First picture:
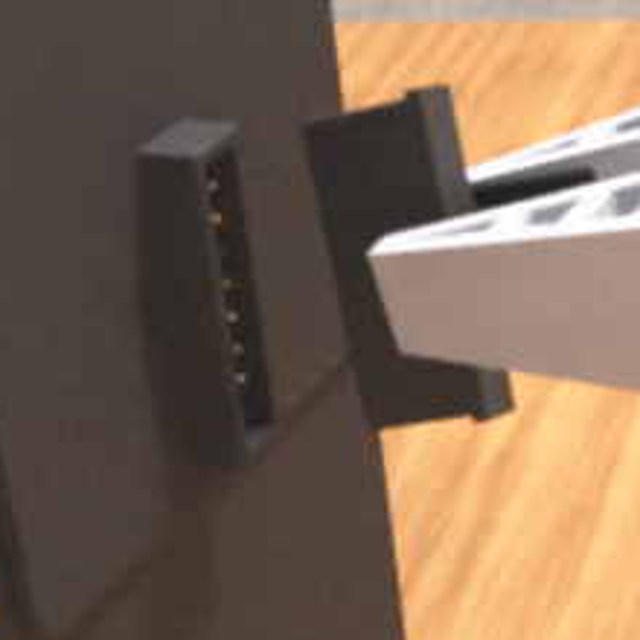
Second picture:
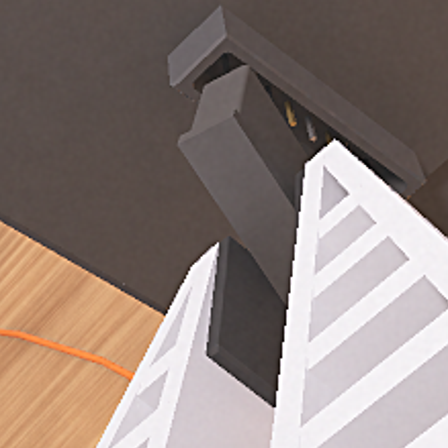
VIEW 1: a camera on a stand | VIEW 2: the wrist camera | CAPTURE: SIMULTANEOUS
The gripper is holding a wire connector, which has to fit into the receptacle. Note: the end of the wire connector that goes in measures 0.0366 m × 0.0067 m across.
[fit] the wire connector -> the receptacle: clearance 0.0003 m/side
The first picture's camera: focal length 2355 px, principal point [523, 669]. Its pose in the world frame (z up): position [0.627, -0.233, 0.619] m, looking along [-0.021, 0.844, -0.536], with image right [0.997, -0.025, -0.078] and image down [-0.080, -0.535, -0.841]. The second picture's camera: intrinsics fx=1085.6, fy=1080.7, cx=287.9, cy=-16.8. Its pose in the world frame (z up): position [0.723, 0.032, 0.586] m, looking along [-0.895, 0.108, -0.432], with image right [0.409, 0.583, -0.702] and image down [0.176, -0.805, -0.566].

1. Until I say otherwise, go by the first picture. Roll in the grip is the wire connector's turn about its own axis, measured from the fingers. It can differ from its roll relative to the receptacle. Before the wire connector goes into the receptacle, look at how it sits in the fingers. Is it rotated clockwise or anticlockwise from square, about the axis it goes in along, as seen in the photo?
It's rotated clockwise from square.
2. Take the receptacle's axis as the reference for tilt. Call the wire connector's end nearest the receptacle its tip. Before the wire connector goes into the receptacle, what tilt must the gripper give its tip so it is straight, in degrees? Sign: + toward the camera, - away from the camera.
+7°
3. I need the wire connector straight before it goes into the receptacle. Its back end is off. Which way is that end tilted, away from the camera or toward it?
Toward the camera.
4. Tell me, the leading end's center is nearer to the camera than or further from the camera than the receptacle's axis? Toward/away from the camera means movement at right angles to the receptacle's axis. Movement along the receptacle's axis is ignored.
nearer
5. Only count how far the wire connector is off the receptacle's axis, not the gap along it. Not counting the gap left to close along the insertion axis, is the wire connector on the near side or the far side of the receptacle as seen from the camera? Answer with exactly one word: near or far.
near
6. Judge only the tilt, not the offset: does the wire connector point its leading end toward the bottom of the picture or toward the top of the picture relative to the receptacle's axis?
down
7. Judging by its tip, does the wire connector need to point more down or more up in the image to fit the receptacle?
up
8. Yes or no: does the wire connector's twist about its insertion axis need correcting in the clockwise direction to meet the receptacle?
No
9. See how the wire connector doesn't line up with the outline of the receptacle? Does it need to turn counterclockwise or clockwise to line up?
counterclockwise
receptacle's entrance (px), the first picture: [241, 301]
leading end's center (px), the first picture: [347, 276]
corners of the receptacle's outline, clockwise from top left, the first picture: [203, 165], [233, 143], [275, 426], [249, 452]
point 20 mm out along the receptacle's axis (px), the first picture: [390, 316]
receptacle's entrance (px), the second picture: [305, 137]
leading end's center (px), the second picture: [299, 188]
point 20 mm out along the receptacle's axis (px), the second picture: [330, 233]
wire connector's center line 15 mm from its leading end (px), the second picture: [293, 254]
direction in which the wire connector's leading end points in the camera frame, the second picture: [0.05, -0.33, 0.94]
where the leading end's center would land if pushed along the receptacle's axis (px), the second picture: [283, 120]
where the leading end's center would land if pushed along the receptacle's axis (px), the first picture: [236, 266]
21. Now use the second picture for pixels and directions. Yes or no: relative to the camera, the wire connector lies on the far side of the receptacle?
No
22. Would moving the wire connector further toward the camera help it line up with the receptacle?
No
